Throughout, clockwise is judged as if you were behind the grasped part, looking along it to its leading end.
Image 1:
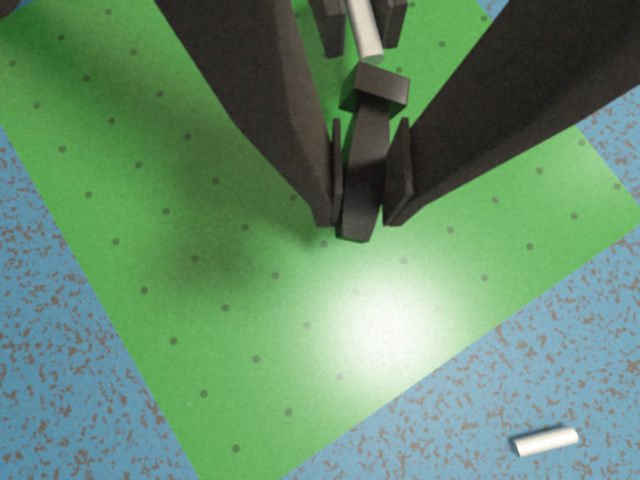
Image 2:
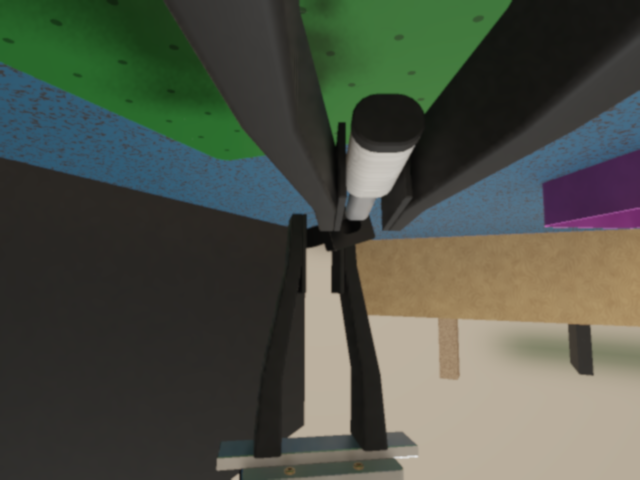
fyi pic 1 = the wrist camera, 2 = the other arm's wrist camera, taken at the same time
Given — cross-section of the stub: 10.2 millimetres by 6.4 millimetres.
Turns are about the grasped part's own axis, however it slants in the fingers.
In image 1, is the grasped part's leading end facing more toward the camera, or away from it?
Away
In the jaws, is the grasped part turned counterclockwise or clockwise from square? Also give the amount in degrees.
18.0 deg clockwise
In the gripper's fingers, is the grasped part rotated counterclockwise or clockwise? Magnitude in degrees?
18.0 deg clockwise
